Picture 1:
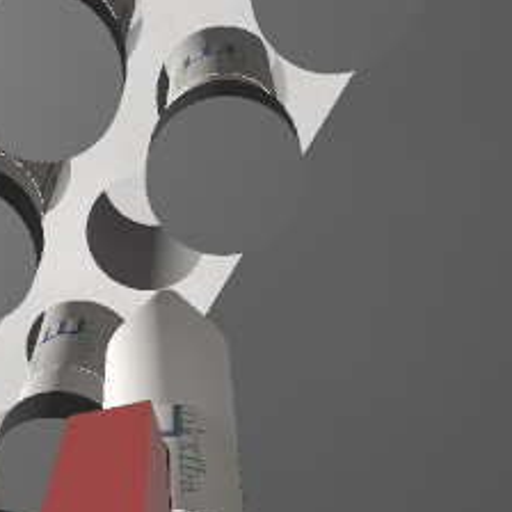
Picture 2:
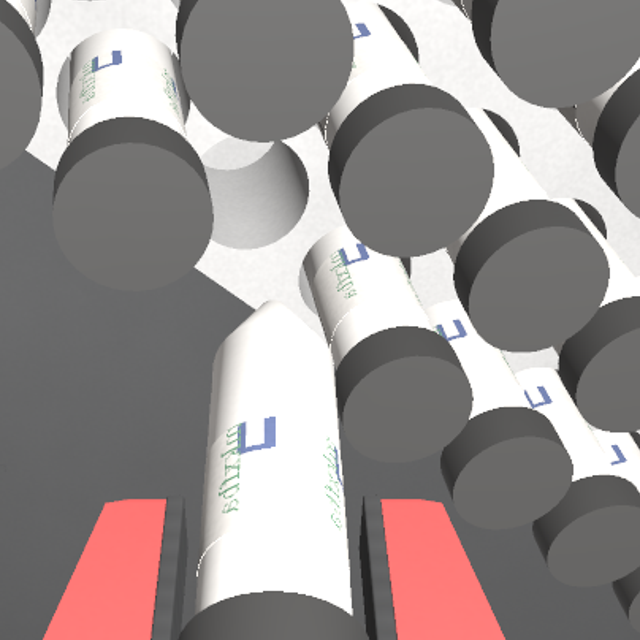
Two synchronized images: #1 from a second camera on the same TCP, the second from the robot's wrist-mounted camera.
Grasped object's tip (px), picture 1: [166, 301]
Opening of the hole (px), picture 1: [146, 234]
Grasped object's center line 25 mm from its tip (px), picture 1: [168, 423]
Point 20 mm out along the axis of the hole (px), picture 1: [138, 289]
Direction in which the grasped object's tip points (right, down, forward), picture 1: [0.01, -0.68, 0.74]
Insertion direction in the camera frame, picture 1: [0.05, -0.57, 0.82]
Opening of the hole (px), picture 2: [248, 193]
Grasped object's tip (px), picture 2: [273, 311]
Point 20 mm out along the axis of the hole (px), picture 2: [266, 261]
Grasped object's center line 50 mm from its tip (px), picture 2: [273, 604]
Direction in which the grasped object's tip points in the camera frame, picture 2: [0.01, -0.68, 0.74]
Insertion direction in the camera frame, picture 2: [-0.13, -0.66, 0.74]
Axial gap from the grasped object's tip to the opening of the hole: 25.8 mm
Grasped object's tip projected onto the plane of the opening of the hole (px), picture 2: [249, 219]
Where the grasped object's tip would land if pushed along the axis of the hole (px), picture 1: [172, 227]
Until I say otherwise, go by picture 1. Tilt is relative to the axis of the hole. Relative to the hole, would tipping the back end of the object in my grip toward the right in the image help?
No
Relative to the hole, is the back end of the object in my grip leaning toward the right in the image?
Yes
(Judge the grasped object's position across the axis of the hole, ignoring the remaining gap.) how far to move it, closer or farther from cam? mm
farther, 1.4 mm
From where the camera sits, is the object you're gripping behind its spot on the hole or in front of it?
In front
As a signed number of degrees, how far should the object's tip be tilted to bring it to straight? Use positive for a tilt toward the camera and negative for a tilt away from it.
-7.2°
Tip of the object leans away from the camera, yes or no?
No
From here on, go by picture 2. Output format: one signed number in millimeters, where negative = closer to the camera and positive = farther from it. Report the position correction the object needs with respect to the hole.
-3.9
